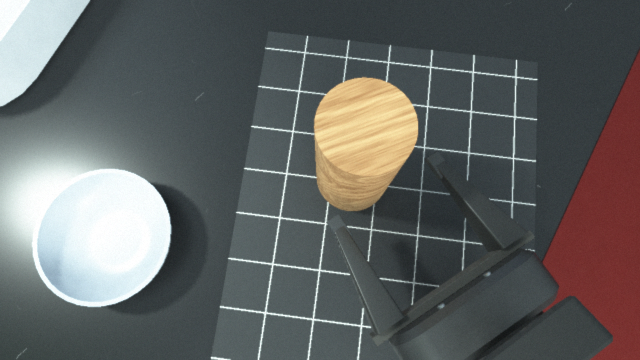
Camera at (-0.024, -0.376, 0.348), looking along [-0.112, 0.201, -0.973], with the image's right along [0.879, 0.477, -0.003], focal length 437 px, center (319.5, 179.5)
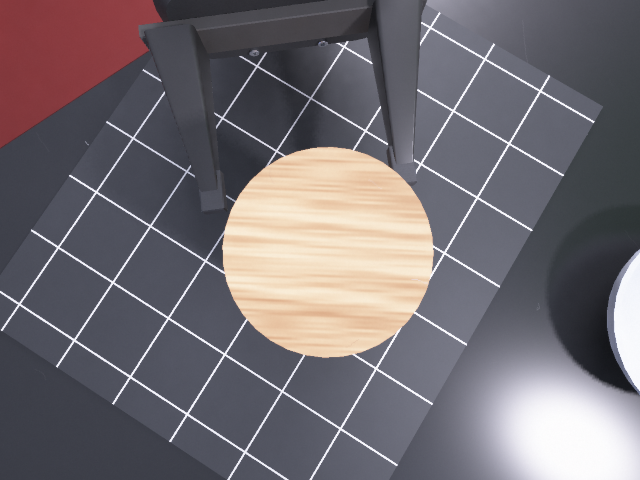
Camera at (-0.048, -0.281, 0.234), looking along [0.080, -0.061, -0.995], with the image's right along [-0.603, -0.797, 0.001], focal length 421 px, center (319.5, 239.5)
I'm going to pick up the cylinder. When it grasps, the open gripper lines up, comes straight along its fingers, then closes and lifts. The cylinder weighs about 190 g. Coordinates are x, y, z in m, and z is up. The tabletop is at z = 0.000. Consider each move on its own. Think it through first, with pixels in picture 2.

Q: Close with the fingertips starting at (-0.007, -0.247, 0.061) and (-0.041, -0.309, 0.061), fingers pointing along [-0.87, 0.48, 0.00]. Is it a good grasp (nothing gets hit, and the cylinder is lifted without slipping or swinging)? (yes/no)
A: Open fingertips: (192, 252) and (362, 228)
Their height above the table: 0.061 m
Way in: a finger hits the cylinder at (360, 201).
Answer: no

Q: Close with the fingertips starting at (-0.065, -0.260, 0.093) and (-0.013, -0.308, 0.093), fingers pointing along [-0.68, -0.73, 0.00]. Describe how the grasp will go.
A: Open fingertips: (297, 362) and (319, 152)
Their height above the table: 0.093 m
Way in: clear.
The fingers overlap it by 0.023 m from their tips.
Width at the pads: 0.055 m
Once gripped, the pads press on it about 10° from head-on.
Weight: about 190 g
Center of mass: (325, 260)
The pads can hold that.
Answer: It's held firmly, and lifts cleanly.

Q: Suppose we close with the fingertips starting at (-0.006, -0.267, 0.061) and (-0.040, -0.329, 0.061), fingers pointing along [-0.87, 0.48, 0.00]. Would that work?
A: Open fingertips: (230, 221) and (398, 197)
Their height above the table: 0.061 m
Way in: clear.
The fingers overlap it by 0.007 m from their tips.
They meet a corner or a slope.
That's too steep for friction to hold.
Answer: No.

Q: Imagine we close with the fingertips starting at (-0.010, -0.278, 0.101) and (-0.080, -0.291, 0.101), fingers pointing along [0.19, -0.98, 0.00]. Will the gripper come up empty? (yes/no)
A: Open fingertips: (237, 193) and (405, 343)
Their height above the table: 0.101 m
Way in: clear.
The fingers overlap it by 0.024 m from their tips.
Width at the pads: 0.056 m
Once gripped, the pads press on it about 15° from head-on.
Weight: about 190 g
Center of mass: (325, 260)
The pads can hold that.
Answer: no

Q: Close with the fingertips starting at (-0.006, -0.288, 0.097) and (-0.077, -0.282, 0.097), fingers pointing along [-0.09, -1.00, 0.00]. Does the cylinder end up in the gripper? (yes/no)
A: Open fingertips: (259, 168) and (374, 353)
Their height above the table: 0.097 m
Way in: clear.
The fingers overlap it by 0.025 m from their tips.
Width at the pads: 0.056 m
Once gripped, the pads press on it about 10° from head-on.
Weight: about 190 g
Center of mass: (325, 260)
The pads can hold that.
Answer: yes

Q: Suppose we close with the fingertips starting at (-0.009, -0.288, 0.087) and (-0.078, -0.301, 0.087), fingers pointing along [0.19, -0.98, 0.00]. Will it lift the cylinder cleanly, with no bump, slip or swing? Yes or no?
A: Open fingertips: (266, 182) and (418, 316)
Their height above the table: 0.087 m
Way in: clear.
The fingers overlap it by 0.035 m from their tips.
Width at the pads: 0.057 m
Once gripped, the pads press on it head-on.
Weight: about 190 g
Center of mass: (325, 260)
The pads can hold that.
Answer: Yes
